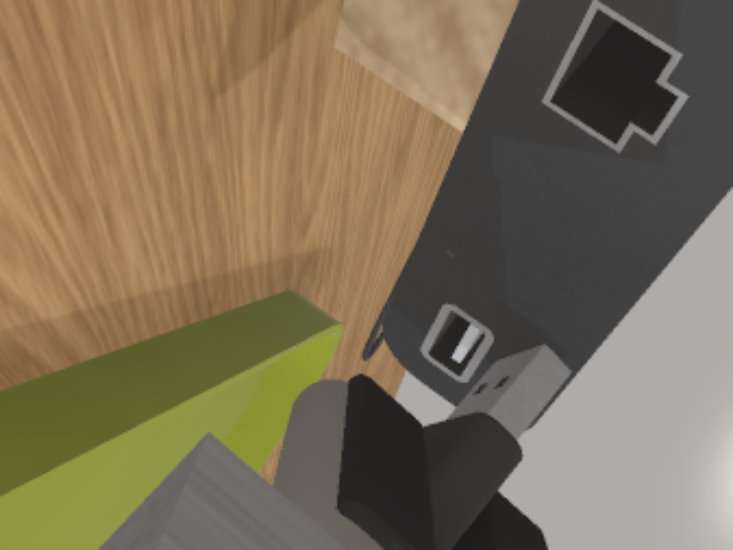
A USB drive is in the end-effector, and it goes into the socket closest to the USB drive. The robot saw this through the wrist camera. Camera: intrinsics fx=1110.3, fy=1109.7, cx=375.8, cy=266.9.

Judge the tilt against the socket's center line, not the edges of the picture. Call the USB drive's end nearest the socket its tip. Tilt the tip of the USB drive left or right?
Left

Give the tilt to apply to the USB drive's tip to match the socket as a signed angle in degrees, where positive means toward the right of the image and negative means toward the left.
-4°

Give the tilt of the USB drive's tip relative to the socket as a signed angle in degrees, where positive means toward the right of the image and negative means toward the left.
+4°

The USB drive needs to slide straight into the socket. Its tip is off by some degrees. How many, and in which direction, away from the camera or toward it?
4 degrees, toward the camera.

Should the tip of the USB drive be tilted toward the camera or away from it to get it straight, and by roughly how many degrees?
Away from the camera, 4°

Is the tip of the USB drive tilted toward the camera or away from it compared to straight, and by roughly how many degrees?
Toward the camera, 4°

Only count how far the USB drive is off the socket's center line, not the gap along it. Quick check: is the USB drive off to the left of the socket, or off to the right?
It's off to the right.

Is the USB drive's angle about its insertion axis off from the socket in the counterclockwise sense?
No.

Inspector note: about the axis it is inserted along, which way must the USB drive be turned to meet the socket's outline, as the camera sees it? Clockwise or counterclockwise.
counterclockwise

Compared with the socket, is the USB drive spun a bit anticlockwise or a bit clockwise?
clockwise

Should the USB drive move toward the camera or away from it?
away

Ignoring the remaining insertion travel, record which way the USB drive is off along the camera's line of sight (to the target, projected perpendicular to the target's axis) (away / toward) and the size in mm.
Toward, 7.9 mm
